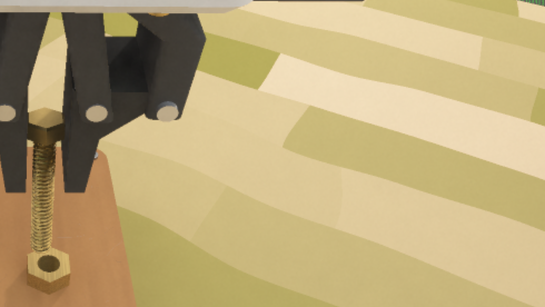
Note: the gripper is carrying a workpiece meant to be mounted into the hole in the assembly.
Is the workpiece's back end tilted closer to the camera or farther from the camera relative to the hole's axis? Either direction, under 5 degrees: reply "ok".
ok

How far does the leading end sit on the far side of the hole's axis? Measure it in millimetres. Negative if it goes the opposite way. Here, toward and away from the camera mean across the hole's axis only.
-1

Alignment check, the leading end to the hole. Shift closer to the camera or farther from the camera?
farther

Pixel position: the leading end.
(40, 246)

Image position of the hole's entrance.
(48, 263)

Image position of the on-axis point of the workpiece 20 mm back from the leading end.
(42, 191)

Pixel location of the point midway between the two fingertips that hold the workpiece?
(43, 162)

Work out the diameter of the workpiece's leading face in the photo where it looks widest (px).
20

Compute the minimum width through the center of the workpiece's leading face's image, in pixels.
14

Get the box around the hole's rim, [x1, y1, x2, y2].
[37, 255, 60, 272]

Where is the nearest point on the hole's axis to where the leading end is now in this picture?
(50, 245)

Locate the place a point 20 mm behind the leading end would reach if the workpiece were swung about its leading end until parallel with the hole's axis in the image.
(44, 193)

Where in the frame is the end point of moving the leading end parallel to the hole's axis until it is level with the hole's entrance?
(39, 264)

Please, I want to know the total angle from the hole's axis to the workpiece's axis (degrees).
3
